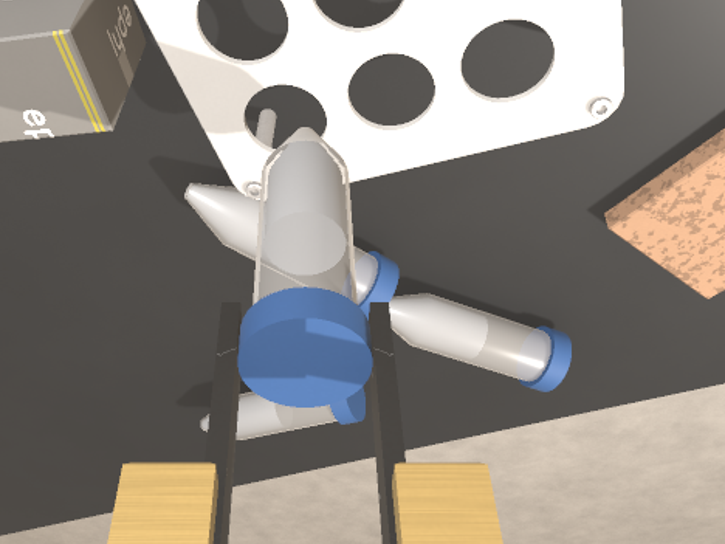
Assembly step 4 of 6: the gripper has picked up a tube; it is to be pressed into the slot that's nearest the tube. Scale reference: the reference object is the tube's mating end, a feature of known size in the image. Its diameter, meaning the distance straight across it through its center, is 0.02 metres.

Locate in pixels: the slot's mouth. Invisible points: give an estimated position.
(285, 121)
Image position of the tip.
(305, 135)
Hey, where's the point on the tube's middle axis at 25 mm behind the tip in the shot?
(305, 197)
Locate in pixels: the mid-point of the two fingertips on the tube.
(305, 318)
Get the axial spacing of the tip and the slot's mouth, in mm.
5.5
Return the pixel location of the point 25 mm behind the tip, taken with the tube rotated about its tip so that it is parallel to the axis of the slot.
(297, 204)
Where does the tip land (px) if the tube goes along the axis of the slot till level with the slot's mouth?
(306, 122)
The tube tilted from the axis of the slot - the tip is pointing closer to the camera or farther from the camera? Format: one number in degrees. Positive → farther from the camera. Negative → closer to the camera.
5
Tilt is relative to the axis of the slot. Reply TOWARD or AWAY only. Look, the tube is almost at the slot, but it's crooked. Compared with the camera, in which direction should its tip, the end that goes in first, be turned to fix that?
TOWARD
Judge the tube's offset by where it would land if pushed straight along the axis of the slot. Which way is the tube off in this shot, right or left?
It's off to the right.
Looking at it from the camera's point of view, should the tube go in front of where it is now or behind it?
behind
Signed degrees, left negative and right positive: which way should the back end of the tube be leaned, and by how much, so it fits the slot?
-4°
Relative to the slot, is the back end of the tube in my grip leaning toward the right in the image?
Yes
